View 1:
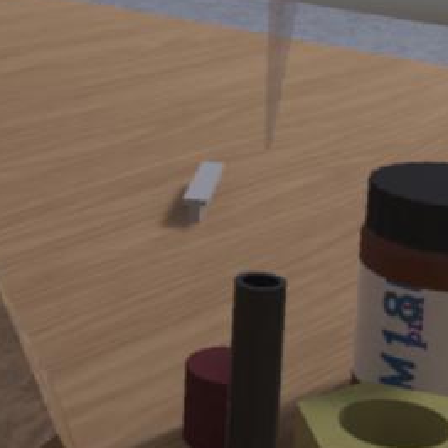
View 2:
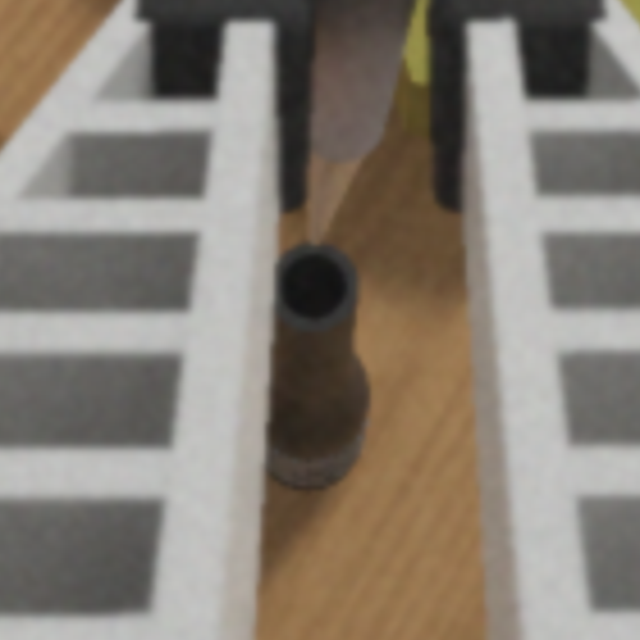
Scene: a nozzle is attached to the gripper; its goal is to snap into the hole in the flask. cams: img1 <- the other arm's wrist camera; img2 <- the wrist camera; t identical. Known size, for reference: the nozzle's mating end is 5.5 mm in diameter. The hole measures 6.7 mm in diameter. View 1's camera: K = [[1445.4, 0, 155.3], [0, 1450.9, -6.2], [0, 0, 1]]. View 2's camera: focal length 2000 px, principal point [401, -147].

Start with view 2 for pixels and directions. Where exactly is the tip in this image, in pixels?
[315, 238]
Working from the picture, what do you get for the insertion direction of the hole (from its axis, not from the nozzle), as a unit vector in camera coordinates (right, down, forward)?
[-0.05, 0.47, 0.88]
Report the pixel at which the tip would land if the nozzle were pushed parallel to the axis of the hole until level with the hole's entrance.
[313, 311]
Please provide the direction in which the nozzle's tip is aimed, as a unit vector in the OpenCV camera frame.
[-0.10, 0.46, 0.88]
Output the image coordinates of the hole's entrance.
[313, 286]
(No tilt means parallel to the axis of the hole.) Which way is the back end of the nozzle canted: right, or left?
It's canted right.
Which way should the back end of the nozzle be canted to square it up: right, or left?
It should be canted left.
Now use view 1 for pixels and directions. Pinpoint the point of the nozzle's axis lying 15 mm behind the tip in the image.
[276, 63]
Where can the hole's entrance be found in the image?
[260, 280]
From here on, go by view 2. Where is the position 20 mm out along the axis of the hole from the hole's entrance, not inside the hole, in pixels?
[315, 226]
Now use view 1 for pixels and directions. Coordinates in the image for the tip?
[267, 148]
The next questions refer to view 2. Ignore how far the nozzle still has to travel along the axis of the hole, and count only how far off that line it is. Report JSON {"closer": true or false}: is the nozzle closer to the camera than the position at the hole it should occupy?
{"closer": true}
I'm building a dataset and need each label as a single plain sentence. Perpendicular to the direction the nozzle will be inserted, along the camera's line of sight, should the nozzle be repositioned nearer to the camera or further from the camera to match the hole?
It should be repositioned further from the camera.
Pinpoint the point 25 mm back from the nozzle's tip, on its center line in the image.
[334, 146]
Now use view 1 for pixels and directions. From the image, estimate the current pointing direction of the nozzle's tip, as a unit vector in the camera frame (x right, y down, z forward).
[-0.09, 0.98, 0.17]
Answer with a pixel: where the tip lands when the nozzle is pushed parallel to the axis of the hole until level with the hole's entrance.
[259, 285]
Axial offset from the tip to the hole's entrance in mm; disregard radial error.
24 mm
